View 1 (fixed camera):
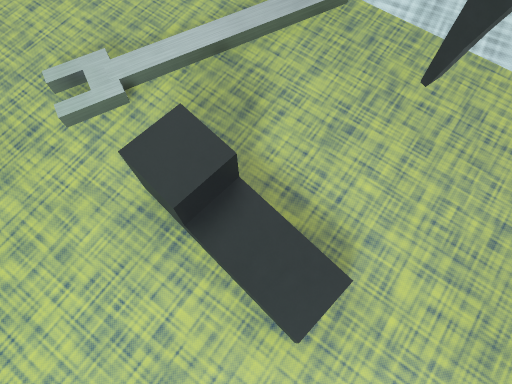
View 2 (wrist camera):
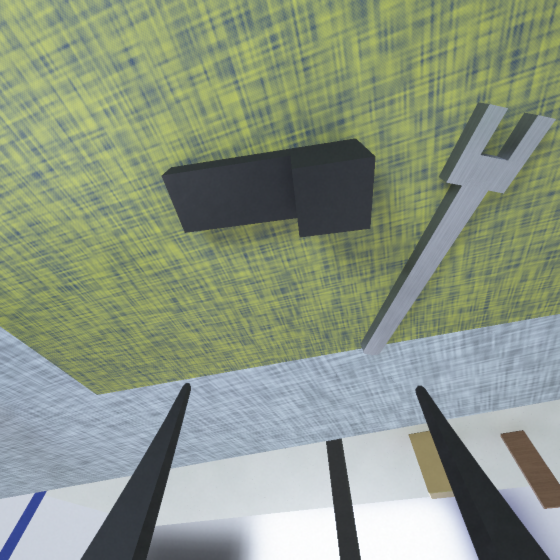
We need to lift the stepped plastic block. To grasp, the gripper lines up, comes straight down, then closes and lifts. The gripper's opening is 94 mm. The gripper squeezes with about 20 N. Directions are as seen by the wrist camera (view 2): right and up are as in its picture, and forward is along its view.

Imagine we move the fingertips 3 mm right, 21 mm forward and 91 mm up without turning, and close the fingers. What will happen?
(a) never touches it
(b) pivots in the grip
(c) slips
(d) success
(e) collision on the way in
a

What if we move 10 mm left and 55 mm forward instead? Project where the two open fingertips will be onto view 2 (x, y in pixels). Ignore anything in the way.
[203, 350] and [354, 351]

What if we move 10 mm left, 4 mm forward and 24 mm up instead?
[170, 325] and [388, 327]

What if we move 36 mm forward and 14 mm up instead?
[212, 334] and [383, 336]

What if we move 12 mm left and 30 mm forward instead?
[186, 363] and [364, 365]

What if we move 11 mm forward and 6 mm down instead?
[198, 390] and [404, 392]

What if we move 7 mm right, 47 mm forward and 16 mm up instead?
[229, 327] and [388, 328]

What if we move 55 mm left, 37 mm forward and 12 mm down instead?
[113, 380] and [282, 382]

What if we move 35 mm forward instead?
[211, 360] and [383, 361]
